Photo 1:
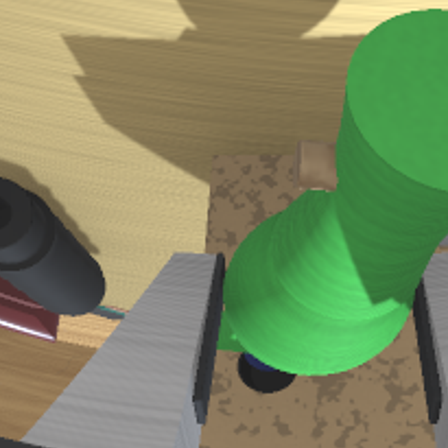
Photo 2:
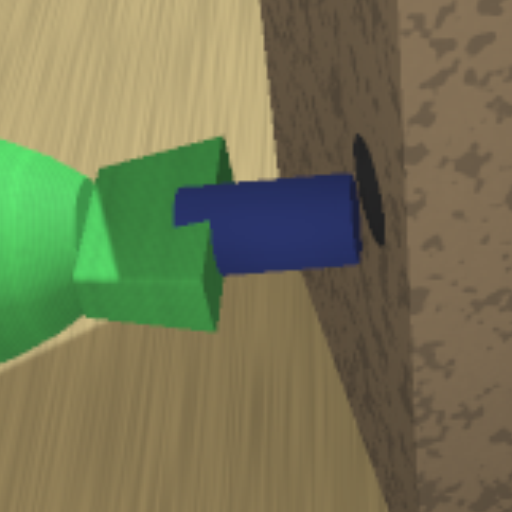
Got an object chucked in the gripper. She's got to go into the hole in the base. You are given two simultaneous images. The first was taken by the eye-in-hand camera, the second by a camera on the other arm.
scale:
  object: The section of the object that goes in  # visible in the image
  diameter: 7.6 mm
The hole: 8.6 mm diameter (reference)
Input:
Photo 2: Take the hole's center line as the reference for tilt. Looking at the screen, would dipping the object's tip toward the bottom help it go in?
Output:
No

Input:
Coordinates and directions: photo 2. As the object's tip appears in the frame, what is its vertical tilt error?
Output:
Tip tilted down
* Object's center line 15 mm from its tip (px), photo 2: [175, 233]
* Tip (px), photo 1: [267, 350]

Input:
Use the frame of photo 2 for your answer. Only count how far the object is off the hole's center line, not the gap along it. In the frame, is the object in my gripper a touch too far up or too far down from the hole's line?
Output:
down

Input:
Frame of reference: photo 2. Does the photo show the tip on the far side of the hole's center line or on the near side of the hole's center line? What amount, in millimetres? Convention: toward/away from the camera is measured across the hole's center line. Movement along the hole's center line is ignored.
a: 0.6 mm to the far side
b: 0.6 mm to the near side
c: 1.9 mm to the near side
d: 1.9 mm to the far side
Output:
d
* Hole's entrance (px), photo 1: [267, 366]
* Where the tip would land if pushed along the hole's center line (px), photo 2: [370, 215]

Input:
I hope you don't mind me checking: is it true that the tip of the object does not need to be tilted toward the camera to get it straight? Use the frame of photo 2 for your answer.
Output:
Yes
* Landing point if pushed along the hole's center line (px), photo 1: [268, 351]
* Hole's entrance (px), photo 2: [368, 190]
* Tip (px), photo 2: [356, 218]
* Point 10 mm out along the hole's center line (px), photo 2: [247, 216]
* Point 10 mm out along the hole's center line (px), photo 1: [257, 359]

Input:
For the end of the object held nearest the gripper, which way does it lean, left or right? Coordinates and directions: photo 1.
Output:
right

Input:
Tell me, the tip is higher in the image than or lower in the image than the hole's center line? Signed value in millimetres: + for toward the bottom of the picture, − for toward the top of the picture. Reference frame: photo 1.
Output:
-2.8
